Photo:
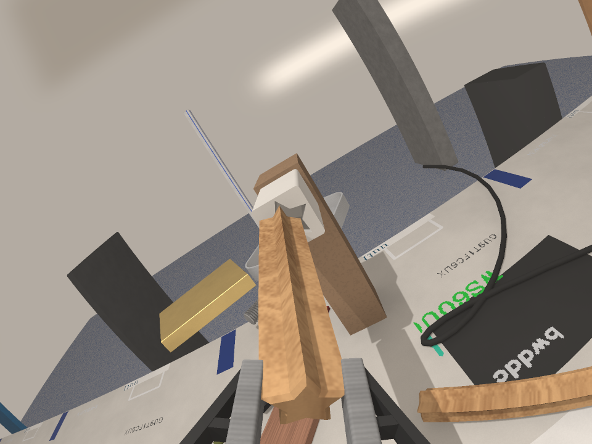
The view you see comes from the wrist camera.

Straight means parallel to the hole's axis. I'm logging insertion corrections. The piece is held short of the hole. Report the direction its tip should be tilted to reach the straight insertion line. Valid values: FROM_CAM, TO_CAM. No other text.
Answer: FROM_CAM

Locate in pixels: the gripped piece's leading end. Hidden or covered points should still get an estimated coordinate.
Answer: (280, 224)

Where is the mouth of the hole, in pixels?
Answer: (288, 222)

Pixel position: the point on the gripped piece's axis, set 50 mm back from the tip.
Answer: (287, 281)

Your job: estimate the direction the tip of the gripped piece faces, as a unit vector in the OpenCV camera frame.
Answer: [-0.10, -0.40, 0.91]

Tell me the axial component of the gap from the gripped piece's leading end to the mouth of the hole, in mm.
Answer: 4.0 mm

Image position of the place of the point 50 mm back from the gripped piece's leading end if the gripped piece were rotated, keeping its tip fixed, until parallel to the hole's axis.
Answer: (275, 276)

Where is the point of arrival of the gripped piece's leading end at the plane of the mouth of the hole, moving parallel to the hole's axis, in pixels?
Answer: (280, 221)
